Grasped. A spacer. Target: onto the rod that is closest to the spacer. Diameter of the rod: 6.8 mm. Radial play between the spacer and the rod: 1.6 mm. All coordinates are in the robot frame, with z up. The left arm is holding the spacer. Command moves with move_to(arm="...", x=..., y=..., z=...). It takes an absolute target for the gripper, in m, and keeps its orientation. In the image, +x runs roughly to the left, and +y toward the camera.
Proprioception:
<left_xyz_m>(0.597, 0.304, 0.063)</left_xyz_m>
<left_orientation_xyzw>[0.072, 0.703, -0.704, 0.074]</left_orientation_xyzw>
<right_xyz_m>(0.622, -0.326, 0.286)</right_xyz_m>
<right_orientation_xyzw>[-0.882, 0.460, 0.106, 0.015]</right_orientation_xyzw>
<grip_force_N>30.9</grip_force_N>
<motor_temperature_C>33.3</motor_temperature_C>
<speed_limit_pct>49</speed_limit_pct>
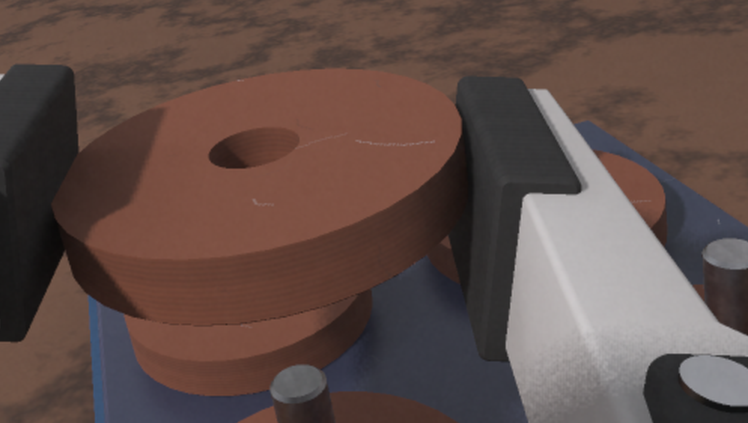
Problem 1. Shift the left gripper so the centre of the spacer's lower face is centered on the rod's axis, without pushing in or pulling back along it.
move_to(arm="left", x=0.598, y=0.304, z=0.063)

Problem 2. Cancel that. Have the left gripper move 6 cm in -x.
move_to(arm="left", x=0.537, y=0.304, z=0.063)
